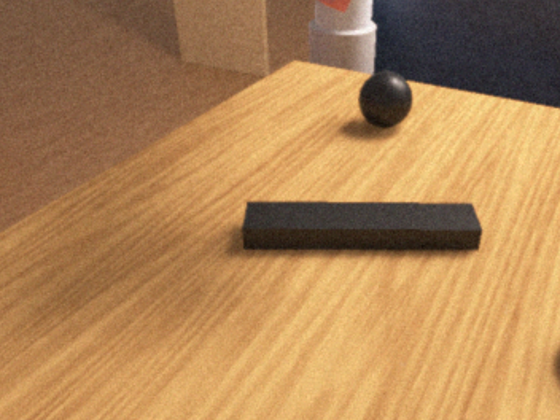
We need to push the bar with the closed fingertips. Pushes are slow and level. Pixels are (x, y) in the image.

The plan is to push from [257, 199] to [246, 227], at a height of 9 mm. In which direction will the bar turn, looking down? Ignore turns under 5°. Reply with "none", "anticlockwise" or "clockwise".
anticlockwise
